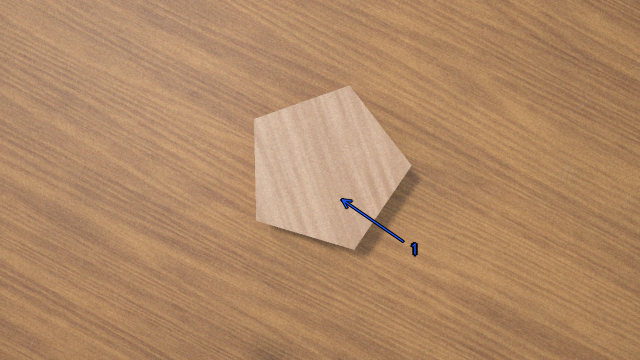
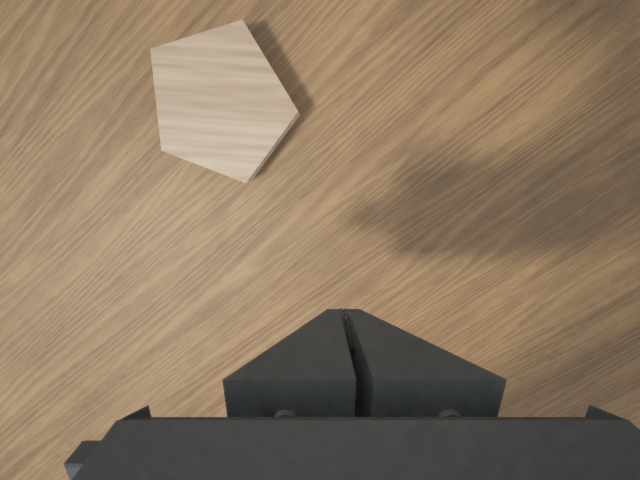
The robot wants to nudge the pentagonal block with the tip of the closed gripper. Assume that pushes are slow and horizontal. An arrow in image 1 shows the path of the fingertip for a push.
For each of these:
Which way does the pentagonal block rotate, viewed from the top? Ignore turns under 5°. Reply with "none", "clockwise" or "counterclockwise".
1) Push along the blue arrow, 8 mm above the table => clockwise
